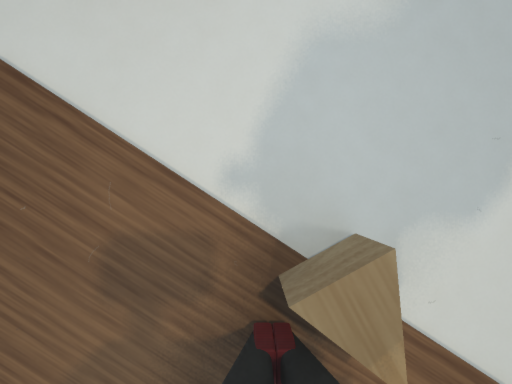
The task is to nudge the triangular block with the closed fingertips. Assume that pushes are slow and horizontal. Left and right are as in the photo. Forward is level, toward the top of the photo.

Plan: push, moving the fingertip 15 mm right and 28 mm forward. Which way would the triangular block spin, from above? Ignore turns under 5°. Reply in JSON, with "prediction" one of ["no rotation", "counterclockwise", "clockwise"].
{"prediction": "clockwise"}
